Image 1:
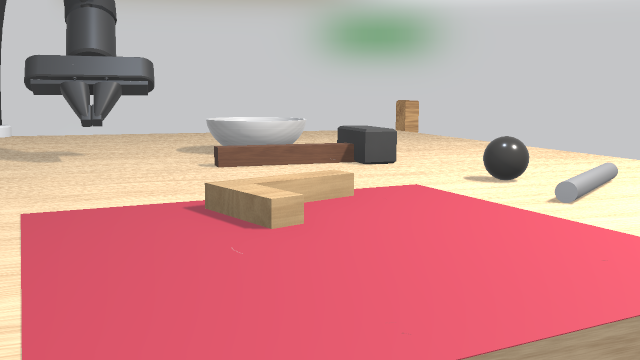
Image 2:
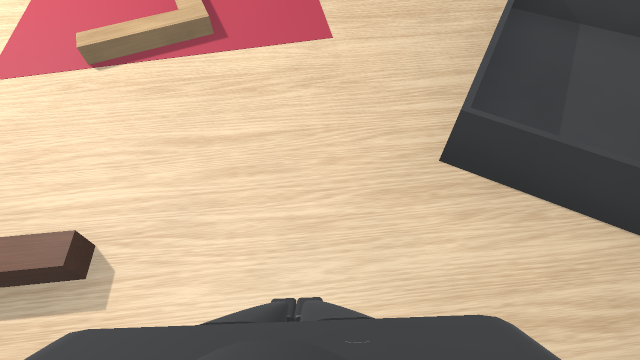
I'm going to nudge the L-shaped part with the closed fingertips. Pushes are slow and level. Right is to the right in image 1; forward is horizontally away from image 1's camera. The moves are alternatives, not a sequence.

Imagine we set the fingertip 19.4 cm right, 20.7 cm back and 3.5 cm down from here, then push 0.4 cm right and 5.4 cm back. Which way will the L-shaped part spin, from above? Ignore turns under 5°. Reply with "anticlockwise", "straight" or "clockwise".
anticlockwise

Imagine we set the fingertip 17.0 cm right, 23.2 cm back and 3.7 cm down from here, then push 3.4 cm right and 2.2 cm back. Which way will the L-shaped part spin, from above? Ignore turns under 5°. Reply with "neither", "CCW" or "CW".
CCW

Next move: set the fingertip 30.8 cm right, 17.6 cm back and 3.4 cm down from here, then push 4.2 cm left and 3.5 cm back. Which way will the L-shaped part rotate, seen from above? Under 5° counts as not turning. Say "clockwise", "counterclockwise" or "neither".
neither

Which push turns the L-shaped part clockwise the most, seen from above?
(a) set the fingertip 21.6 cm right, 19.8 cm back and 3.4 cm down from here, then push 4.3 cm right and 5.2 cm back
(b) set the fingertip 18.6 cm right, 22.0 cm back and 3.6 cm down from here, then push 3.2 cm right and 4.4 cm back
(a)
